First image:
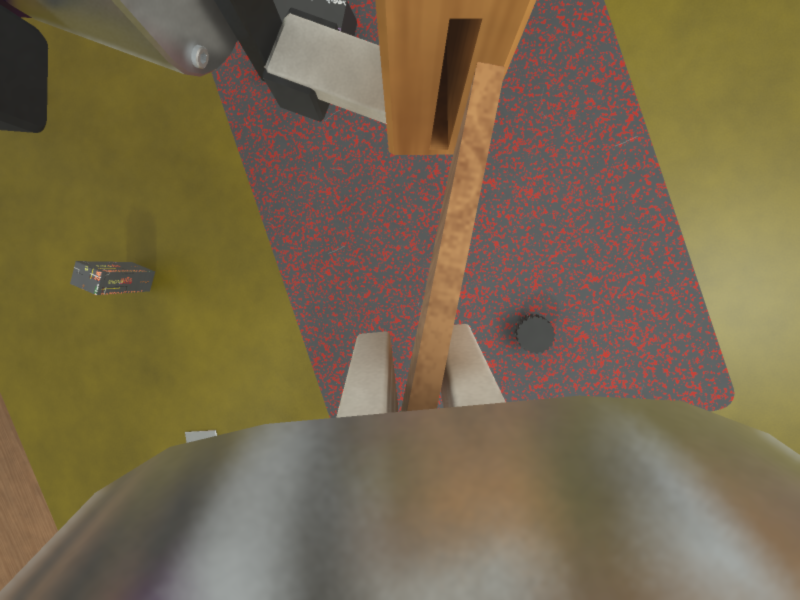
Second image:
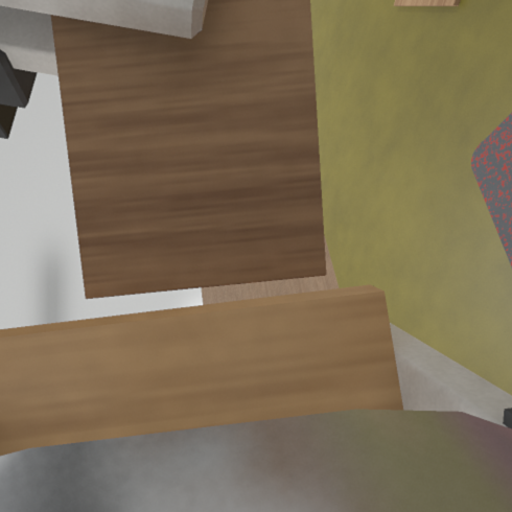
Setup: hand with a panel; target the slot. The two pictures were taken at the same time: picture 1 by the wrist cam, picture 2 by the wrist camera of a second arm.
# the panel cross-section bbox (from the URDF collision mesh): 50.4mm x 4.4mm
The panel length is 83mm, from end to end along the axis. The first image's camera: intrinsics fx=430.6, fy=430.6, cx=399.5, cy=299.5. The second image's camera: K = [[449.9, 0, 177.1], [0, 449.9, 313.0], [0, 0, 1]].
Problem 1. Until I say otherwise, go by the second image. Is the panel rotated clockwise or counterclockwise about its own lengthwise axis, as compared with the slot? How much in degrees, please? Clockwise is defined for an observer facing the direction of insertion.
1.1 deg counterclockwise
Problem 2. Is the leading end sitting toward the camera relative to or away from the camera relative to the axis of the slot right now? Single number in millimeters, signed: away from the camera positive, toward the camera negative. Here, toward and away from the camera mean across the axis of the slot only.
+4.8
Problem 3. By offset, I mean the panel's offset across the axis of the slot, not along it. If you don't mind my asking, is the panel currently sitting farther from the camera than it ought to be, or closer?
farther
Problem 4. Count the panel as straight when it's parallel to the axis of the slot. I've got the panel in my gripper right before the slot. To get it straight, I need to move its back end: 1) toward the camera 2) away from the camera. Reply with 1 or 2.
2
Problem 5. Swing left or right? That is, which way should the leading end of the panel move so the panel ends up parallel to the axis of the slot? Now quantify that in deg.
2.0 deg right
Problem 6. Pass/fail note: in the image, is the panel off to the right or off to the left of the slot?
Off to the right
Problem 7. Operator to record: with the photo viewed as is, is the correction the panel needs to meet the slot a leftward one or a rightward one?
Leftward
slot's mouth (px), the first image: (448, 102)
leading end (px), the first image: (470, 130)
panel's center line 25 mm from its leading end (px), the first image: (447, 245)
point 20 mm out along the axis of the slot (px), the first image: (449, 196)
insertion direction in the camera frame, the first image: [0.00, -1.00, 0.04]
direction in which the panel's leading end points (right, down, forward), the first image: [0.20, -0.98, 0.02]
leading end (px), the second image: (205, 286)
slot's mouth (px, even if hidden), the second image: (202, 310)
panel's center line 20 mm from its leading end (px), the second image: (196, 190)
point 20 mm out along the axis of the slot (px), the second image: (190, 214)
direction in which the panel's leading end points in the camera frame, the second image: [0.10, 0.99, 0.12]
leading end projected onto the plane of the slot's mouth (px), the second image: (208, 312)
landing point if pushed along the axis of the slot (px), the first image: (469, 106)
